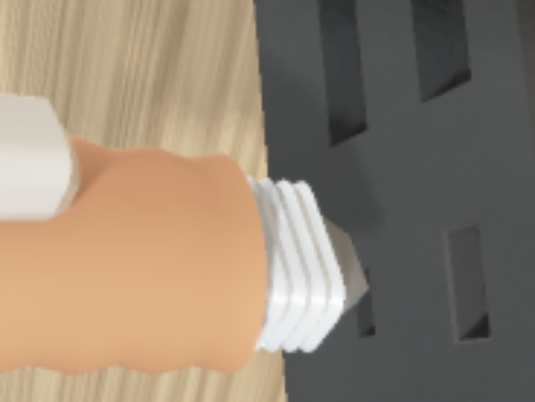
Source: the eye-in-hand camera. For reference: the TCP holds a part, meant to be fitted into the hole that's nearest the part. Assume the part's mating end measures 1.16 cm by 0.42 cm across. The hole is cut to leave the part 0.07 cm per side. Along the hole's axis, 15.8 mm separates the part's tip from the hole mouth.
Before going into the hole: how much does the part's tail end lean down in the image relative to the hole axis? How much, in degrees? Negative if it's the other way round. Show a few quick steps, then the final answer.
Tip at [353, 268]
30 mm back along its center line: [80, 252]
If it were straight, that would be at [81, 274]
The difference has a component of 21.3 px up in the image
At about 10.8 px/mm, that's 21.3 / 10.8 = 2.0 mm
Its tail end leans asin(2.0 / 30) = 4° that way, so its tip points down in the image
So: -4

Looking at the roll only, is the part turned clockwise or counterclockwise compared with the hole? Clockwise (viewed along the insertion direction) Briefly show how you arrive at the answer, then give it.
Across its tip, its midline runs from [343, 242] to [362, 295]
Matched to the hole, that would run from [352, 236] to [354, 301]
So it's rolled about 29° counterclockwise
So: counterclockwise

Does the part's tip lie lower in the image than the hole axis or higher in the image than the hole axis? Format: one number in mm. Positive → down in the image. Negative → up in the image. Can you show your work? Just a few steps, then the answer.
Tip at [353, 268], hole at [465, 283]
Gap along the axis ≈ 15.8 mm
Pushed straight in, it lands at [467, 266]
Its miss has a component of 17.4 px up in the image
Scale that way ≈ 8.57 px/mm
Offset = 17.4 / 8.57 = 2.0 mm
So: -2.0
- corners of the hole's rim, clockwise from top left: [444, 232], [475, 224], [487, 337], [455, 340]
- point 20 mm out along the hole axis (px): [319, 288]
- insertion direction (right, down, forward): [0.87, -0.02, 0.49]
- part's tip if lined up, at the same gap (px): [351, 287]
